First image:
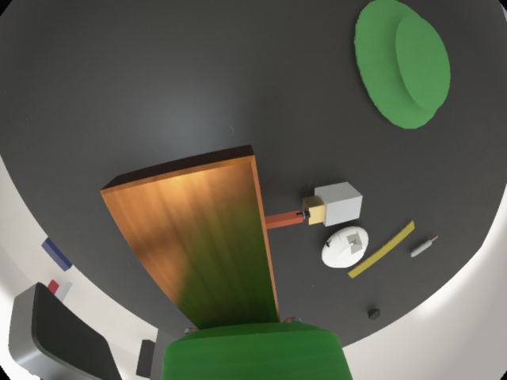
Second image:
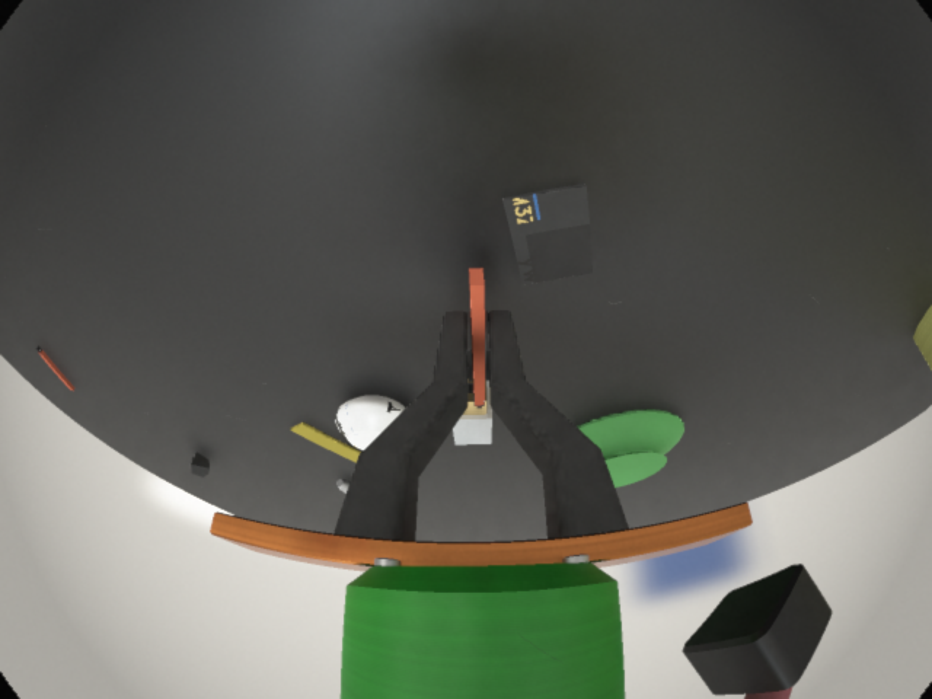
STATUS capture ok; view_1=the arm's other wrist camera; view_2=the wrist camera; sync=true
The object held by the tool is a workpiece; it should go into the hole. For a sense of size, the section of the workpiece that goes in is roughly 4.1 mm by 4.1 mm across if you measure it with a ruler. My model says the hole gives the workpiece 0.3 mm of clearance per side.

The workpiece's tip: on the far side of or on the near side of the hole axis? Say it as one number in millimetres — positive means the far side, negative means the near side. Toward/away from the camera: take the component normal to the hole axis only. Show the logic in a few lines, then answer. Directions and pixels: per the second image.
The second image: leading end at x=479, y=404, hole at x=470, y=388
The first image: leading end at x=309, y=214, hole at x=305, y=211
Let g be the gap along the axis, d the offset away from the second image's camera, and s the offset to the right in the second image
s ≈ 3.2 mm
In the second image it looks -6.6 mm out along the axis: 0.56 g + 0.83 d - 0.02 s = -6.6
In the first image it looks -1.9 mm out along the axis: 0.97 g + 0.2 d - 0.14 s = -1.9
Solving: g = 0.1 mm, d = -8.0 mm
Answer: -8.0
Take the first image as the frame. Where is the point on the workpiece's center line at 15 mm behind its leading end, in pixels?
x=284, y=219
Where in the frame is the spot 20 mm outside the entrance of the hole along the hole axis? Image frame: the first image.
x=274, y=217
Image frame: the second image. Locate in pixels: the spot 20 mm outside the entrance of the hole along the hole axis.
x=469, y=357
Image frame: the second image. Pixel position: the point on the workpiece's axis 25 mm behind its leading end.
x=478, y=365
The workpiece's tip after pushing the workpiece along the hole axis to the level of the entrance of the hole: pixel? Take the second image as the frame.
x=479, y=404
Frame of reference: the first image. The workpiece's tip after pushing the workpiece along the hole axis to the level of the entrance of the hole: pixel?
x=309, y=214
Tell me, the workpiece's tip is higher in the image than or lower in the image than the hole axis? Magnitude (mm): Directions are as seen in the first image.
Lower, 2.2 mm
